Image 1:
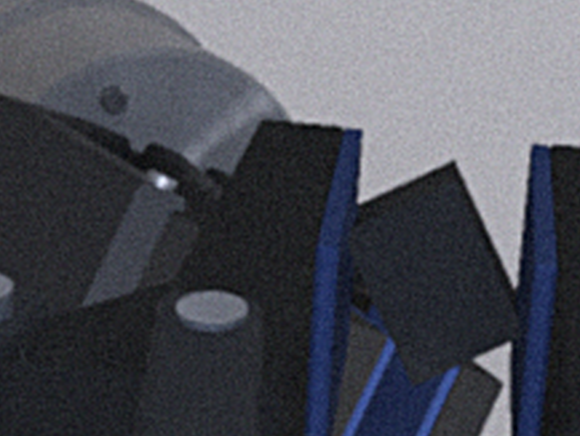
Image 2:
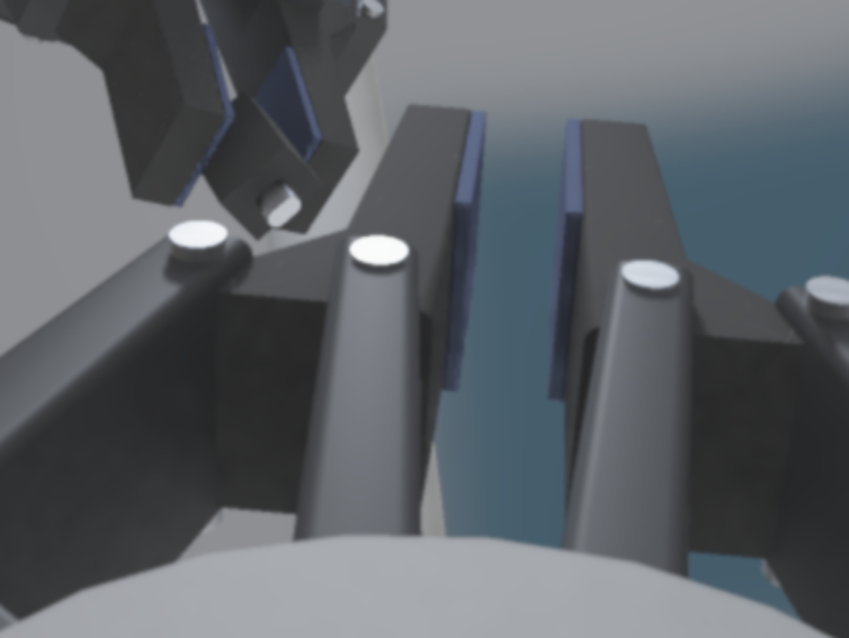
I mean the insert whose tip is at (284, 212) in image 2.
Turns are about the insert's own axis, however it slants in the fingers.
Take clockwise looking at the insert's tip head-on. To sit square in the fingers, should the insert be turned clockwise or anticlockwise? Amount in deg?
Anticlockwise, 30°
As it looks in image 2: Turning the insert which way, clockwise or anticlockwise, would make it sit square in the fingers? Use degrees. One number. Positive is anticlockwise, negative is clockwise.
30
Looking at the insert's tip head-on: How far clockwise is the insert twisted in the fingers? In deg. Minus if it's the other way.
30
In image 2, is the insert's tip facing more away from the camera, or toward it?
Toward
